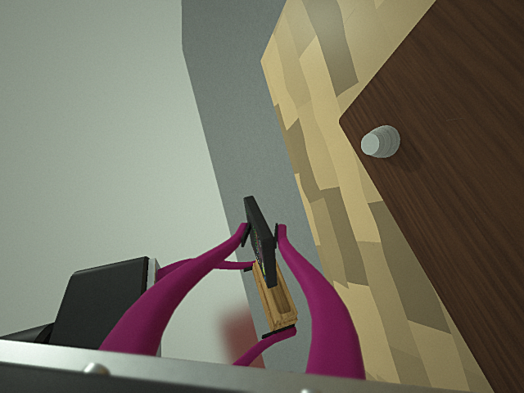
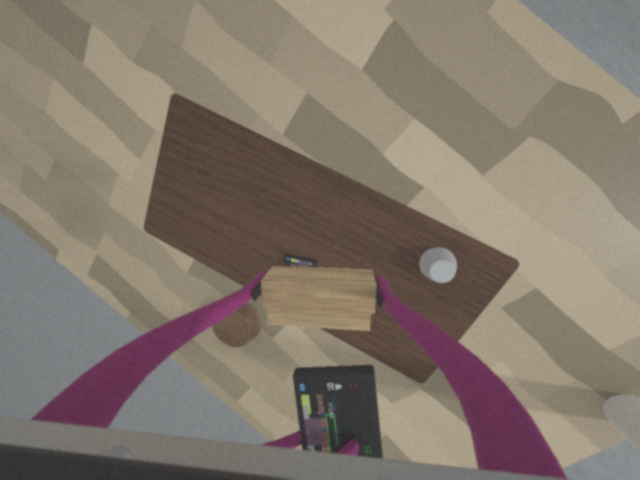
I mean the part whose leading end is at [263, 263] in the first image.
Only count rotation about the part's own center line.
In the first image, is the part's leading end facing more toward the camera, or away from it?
away
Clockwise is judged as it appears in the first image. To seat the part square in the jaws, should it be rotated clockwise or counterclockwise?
clockwise
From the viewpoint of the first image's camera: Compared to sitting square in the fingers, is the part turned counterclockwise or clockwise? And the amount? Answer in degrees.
counterclockwise, 23.9 deg
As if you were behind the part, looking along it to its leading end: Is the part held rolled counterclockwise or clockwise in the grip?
counterclockwise
